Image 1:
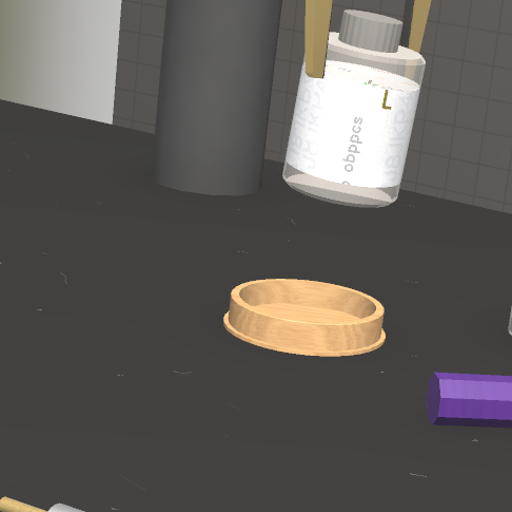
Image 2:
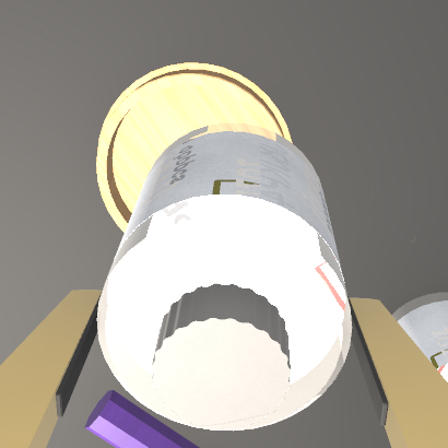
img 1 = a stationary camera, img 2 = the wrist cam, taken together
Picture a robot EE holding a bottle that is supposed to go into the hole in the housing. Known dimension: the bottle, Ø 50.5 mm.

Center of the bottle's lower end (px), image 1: (339, 190)
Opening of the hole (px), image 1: (308, 300)
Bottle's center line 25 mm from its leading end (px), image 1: (350, 134)
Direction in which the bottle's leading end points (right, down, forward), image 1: [-0.21, 0.93, 0.30]
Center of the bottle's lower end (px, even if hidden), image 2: (233, 210)
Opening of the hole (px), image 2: (193, 174)
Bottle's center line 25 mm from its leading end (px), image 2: (230, 251)
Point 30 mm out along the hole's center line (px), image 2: (184, 200)
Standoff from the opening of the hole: 46.9 mm
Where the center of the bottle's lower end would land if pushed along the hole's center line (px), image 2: (237, 168)
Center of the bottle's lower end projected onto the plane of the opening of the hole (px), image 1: (326, 294)
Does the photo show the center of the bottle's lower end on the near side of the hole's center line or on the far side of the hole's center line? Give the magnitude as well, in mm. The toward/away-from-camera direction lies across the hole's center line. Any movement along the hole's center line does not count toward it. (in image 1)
Far side, 13.1 mm
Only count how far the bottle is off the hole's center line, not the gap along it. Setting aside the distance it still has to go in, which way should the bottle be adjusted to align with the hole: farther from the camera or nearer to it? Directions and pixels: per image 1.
Nearer
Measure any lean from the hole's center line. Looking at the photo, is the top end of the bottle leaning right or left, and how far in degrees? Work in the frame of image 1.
Right, 4°
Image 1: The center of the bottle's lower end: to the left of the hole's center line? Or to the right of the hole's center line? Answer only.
Right
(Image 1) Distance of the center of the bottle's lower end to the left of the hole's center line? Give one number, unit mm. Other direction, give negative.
-7.8
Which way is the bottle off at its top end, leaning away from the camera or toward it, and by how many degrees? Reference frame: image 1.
Toward the camera, 3°
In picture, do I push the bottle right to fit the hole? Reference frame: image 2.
No
